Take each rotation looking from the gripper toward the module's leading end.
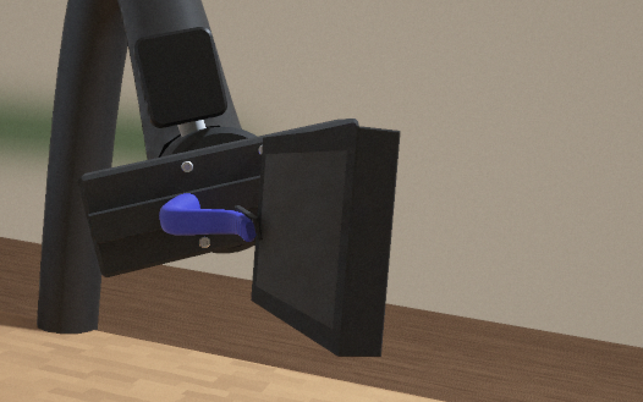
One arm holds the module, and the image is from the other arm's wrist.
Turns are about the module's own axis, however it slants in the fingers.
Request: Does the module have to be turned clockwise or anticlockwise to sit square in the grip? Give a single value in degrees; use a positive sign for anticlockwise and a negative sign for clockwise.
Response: -17
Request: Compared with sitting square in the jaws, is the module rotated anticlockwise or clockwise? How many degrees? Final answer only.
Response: anticlockwise, 17 degrees
